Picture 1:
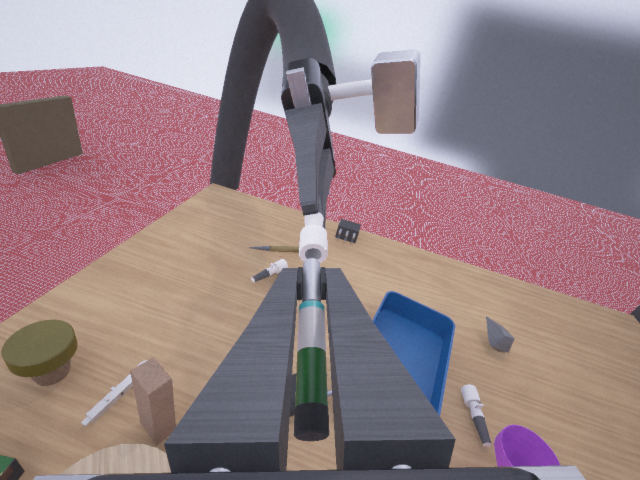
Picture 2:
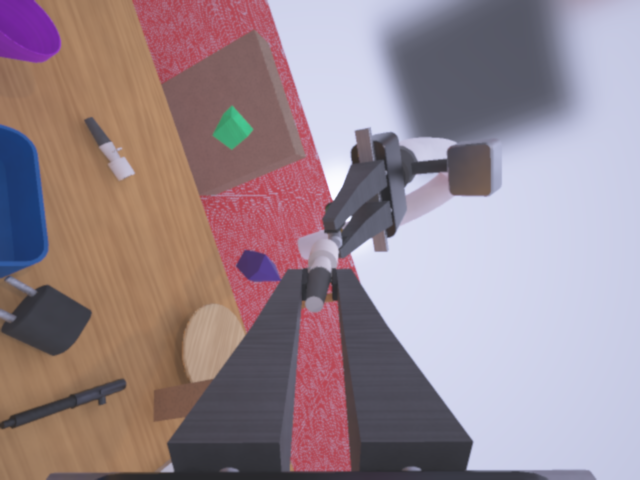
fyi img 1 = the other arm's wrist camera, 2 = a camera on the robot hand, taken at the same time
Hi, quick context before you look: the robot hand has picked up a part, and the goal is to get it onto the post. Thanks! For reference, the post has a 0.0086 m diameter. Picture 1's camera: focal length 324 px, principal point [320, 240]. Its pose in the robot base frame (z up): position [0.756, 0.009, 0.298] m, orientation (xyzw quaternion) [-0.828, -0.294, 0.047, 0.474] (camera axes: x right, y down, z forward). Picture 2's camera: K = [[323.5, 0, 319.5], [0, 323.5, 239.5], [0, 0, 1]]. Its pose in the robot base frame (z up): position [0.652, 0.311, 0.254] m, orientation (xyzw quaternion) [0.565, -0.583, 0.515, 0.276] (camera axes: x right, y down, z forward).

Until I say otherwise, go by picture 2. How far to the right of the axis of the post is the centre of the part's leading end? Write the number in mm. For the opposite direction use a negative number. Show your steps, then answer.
Leading end at [324, 251], post at [335, 243]
Gap along the axis ≈ 11.1 mm
Pushed straight on, it lands at [324, 244]
Its miss has a component of 10.6 px to the left
Scale that way ≈ 1.64 px/mm
Offset = 10.6 / 1.64 = 6.5 mm
=> -6.5

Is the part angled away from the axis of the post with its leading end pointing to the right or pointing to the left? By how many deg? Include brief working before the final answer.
Leading end at [324, 251]
50 mm back along its center line: [315, 296]
If it were straight, that would be at [325, 296]
The difference has a component of 9.5 px to the left
At about 2.3 px/mm, that's 9.5 / 2.3 = 4.1 mm
Its tail end leans asin(4.1 / 50) = 5° that way, so its leading end points to the right
=> right, 5 deg
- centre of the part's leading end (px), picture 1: [313, 254]
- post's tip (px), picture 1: [311, 262]
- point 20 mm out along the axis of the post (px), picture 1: [311, 234]
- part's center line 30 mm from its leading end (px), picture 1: [313, 221]
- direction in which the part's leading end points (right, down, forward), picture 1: [0.00, 0.65, -0.76]
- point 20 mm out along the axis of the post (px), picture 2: [336, 256]
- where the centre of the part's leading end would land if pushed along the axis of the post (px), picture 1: [313, 270]

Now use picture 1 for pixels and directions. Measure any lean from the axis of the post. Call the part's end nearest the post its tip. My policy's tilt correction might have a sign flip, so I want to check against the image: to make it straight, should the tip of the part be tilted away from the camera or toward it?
The tip should be tilted away from the camera.

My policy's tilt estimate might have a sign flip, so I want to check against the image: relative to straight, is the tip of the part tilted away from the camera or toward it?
The tip is tilted toward the camera.
